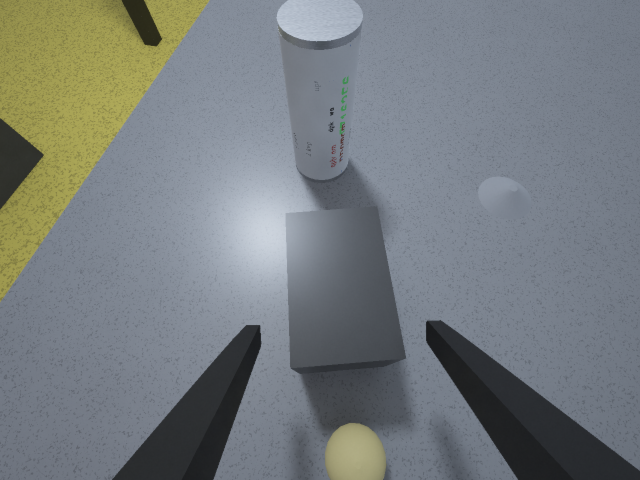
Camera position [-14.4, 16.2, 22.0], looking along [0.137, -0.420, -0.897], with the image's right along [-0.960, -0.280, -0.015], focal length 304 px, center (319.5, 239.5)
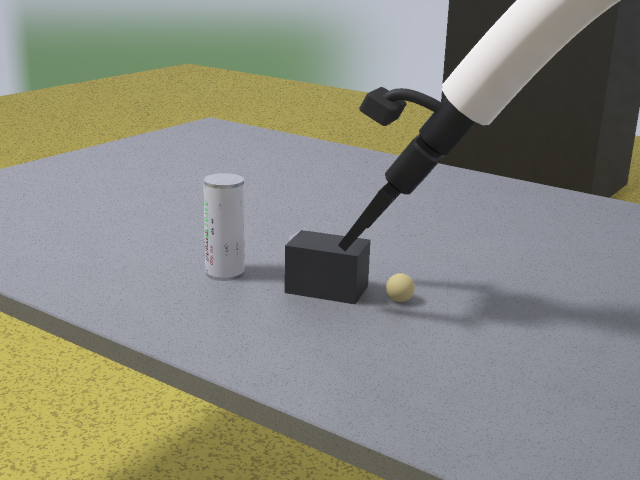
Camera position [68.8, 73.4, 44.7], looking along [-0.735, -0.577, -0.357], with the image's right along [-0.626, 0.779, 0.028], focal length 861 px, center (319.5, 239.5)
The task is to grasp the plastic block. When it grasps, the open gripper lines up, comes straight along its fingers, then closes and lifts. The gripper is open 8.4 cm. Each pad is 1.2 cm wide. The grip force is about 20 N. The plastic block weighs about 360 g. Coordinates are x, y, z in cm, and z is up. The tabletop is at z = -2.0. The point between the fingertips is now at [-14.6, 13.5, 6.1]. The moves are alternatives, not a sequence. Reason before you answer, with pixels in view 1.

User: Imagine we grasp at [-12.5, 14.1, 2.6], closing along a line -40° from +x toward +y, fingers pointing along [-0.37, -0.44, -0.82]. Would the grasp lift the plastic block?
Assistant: Open fingertips: [270, 288] and [345, 408]
Their height above the table: 4.6 cm
Way in: clear.
The fingers overlap it by 2.4 cm from their tips.
They meet a corner or a slope.
That's too steep for friction to hold.
Answer: No

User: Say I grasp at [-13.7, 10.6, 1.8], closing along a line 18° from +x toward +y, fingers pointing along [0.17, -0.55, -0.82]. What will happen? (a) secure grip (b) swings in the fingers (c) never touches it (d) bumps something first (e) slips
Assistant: Open fingertips: [275, 298] and [399, 295]
Their height above the table: 3.8 cm
Way in: clear.
The fingers overlap it by 3.9 cm from their tips.
Width at the pads: 6.2 cm
Once gripped, the pads press on it head-on.
Weight: about 360 g
Center of mass: [337, 293]
The pads can hold that.
Answer: a

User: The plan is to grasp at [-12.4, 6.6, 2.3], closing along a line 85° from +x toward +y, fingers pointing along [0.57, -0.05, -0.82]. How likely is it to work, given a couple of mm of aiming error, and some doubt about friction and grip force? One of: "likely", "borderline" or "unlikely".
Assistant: Open fingertips: [312, 291] and [353, 194]
Their height above the table: 4.3 cm
Way in: a finger hits the plastic block at [341, 300].
Answer: unlikely
